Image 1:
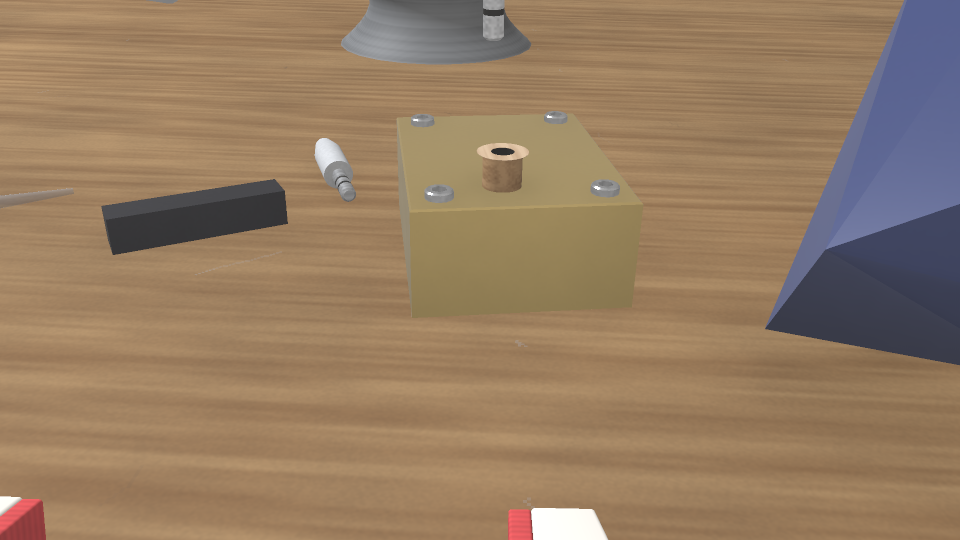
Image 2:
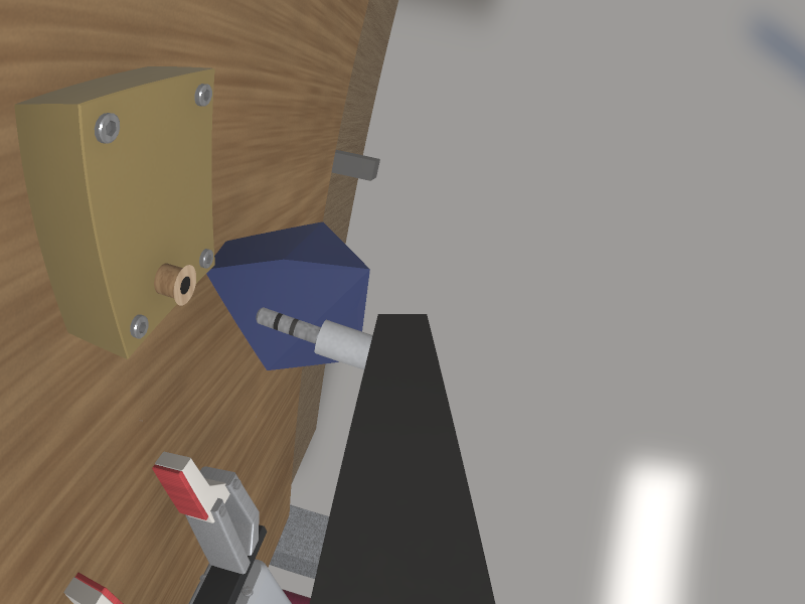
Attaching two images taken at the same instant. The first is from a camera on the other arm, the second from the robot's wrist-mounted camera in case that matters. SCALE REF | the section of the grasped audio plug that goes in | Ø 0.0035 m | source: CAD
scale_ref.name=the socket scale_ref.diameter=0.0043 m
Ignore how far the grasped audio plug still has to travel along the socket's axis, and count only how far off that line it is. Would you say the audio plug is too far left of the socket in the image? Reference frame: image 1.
Yes
